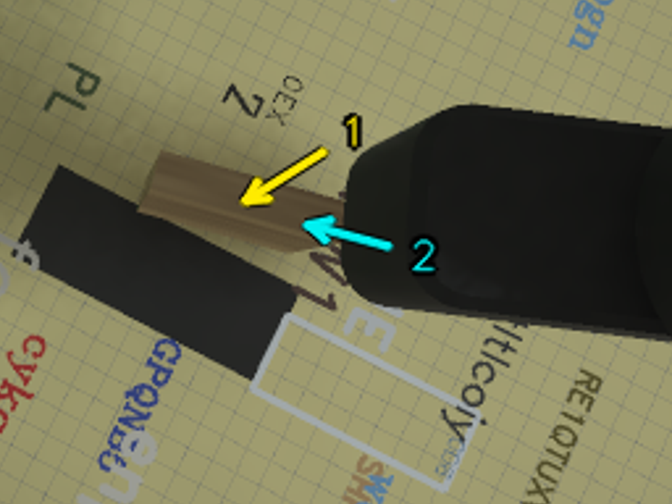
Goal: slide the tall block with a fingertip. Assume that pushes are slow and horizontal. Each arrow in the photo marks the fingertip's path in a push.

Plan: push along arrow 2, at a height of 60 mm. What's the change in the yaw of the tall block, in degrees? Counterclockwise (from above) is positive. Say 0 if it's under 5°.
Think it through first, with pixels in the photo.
The push goes from [388, 246] to [308, 224].
In the photo, it goes mostly left.
The center of mass is at [231, 207]. Projected to the push's height, it's at [240, 202].
The push's line passes through the center of mass.
Pushing left, through the center of mass, slides it with almost no turn.
Answer: 0
